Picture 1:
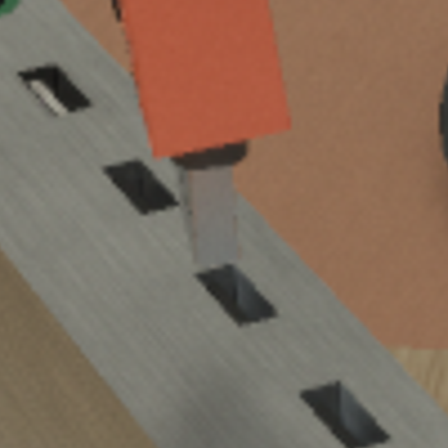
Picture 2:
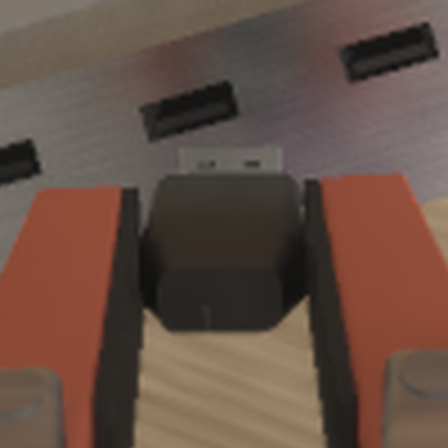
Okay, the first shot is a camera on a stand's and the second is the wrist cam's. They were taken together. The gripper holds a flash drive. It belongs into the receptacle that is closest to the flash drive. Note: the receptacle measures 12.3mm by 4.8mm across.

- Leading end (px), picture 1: (209, 235)
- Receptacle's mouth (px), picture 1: (236, 294)
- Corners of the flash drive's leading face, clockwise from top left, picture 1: (179, 209), (222, 204), (240, 263), (196, 268)
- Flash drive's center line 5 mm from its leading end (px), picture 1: (206, 192)
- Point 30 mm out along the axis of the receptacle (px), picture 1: (215, 36)
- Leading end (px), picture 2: (231, 166)
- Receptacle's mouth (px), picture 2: (189, 111)
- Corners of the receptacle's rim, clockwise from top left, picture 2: (138, 106), (230, 79), (240, 116), (149, 143)
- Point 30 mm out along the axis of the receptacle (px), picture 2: (163, 211)
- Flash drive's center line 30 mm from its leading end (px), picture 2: (220, 290)
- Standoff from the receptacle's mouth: 10 mm
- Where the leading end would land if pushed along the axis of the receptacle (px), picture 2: (235, 134)
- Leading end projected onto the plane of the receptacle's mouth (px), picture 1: (217, 325)

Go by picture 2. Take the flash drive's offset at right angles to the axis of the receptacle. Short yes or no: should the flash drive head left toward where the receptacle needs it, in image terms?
Yes

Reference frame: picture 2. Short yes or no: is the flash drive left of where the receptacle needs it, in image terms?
No

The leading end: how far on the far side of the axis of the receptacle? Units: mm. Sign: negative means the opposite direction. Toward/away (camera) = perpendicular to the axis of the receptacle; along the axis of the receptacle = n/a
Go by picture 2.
+1

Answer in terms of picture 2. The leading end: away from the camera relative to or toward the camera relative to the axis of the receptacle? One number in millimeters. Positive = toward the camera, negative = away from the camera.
-1

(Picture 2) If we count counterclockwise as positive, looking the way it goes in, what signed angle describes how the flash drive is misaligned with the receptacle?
-15°
